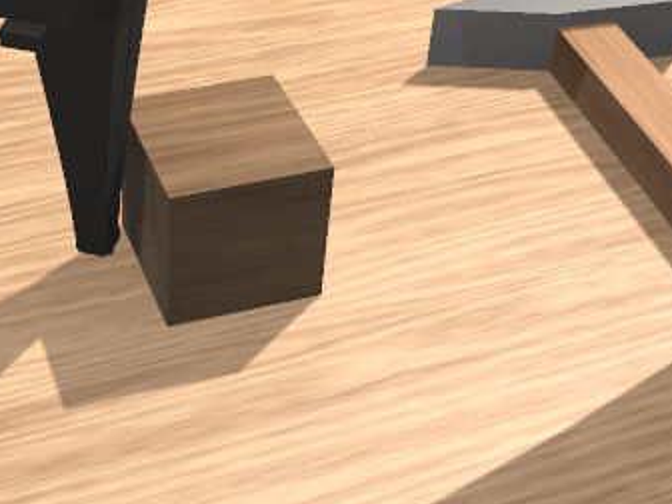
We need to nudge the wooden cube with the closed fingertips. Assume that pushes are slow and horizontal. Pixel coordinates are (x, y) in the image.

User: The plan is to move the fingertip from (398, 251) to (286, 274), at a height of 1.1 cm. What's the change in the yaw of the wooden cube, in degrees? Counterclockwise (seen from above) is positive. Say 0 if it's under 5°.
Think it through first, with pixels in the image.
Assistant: In the image, it goes mostly left.
The center of mass is at (221, 197). Projected to the push's height, it's at (219, 236).
The push's line passes below the center of mass.
Pushing left, below the center of mass, turns it clockwise.
Answer: -24
